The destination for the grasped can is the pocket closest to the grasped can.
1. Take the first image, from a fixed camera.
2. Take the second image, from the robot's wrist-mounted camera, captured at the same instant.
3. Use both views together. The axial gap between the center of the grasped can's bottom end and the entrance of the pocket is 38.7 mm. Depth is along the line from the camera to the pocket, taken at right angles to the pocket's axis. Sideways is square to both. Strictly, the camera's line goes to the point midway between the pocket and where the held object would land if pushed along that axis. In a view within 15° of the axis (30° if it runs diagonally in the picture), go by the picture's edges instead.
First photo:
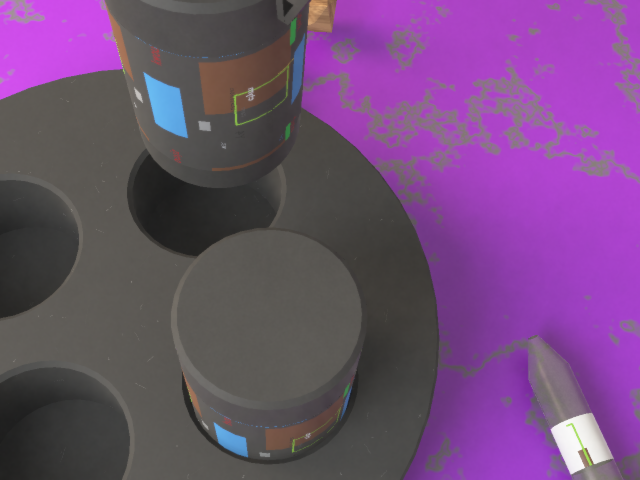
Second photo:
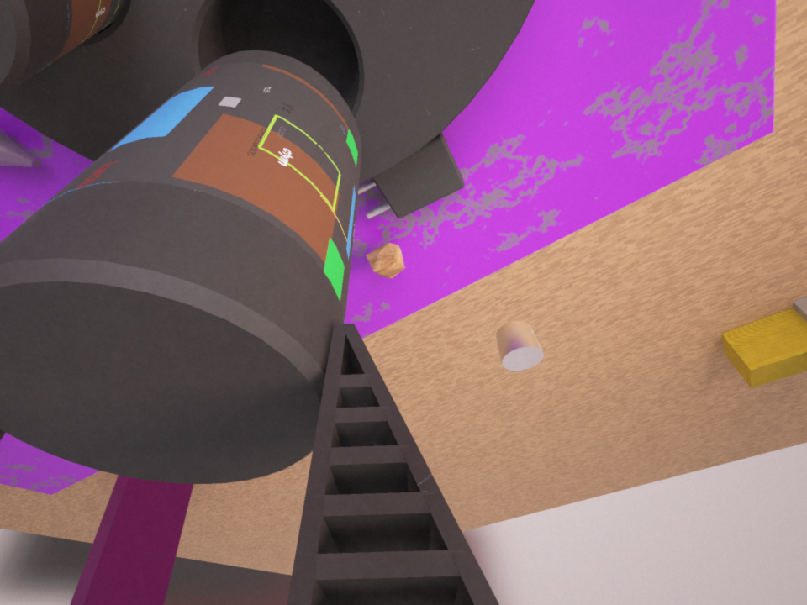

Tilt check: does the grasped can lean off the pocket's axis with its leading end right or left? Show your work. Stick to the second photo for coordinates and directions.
Leading end at [275, 147]
50 mm back along its center line: [240, 222]
If it were straight, that would be at [254, 230]
The difference has a component of 16.3 px left
At about 3.85 px/mm, that's 16.3 / 3.85 = 4.2 mm
Its tail end leans asin(4.2 / 50) = 5° that way, so its leading end points right
Answer: right
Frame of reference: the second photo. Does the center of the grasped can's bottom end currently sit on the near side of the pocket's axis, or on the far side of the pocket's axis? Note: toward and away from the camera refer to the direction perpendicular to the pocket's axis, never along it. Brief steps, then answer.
The second photo: leading end at [275, 147], pocket at [281, 75]
The first photo: leading end at [220, 118], pocket at [207, 187]
Let g be the gap along the axis, d the offset away from the second photo's camera, and s the offset to the right in the second photo
s ≈ 5.0 mm
In the second photo it looks 22.7 mm out along the axis: 0.34 g + 0.94 d - 0.03 s = 22.7
In the first photo it looks 26.3 mm out along the axis: 0.51 g + 0.22 d + 0.83 s = 26.3
Solving: g = 39.0 mm, d = 10.2 mm
Answer: far side
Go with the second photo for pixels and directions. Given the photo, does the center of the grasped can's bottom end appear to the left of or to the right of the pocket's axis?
right
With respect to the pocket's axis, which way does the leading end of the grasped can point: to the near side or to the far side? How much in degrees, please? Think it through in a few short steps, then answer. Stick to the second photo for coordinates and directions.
If it were straight, the grasped can would be seen about 28° from end-on
It's seen about 27° from end-on
Its tail end leans 28 - 27 = 1° to the near side, so its leading end points to the far side
Answer: far side, 1 degree
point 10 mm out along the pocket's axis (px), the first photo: [205, 175]
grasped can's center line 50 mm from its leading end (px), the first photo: [213, 43]
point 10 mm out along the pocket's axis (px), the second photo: [278, 84]
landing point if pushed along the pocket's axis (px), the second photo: [286, 104]
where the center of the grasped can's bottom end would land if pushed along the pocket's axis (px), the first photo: [225, 170]
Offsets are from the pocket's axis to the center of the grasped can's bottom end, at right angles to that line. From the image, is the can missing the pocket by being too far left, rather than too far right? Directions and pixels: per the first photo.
No
